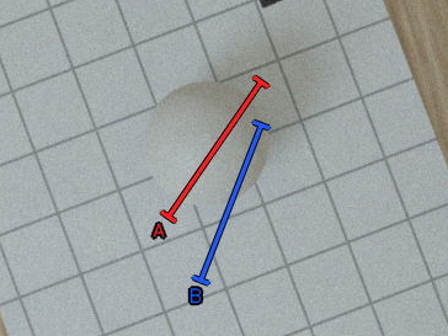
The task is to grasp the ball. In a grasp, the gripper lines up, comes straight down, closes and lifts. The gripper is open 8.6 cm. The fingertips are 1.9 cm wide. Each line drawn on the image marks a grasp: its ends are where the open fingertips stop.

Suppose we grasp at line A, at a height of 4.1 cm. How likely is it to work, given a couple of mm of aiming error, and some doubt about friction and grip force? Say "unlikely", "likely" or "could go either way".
likely
